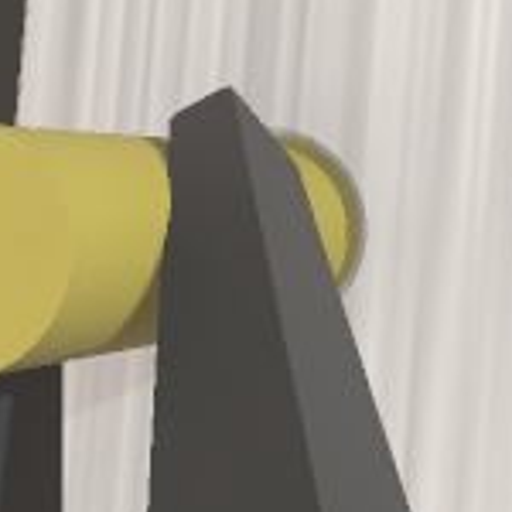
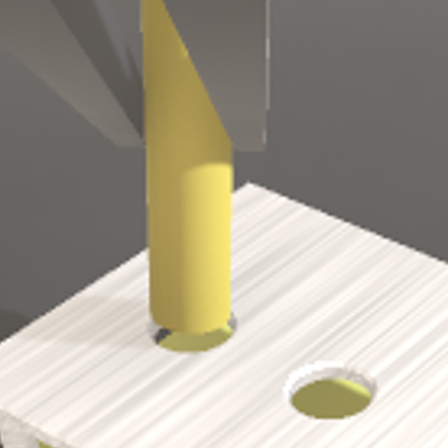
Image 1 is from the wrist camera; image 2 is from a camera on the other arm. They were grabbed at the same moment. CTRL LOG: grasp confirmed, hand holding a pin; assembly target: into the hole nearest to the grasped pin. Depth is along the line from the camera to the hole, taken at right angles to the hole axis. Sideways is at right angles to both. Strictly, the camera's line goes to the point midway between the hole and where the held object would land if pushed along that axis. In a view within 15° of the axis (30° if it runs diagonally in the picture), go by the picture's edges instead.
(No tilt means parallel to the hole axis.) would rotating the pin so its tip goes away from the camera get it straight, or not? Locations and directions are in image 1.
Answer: no

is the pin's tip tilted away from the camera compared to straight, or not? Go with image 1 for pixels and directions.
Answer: yes

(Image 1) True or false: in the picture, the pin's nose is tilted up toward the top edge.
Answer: False

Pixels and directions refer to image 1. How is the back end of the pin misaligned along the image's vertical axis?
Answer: Tilted up

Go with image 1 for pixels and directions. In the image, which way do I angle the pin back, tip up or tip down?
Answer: Tip up
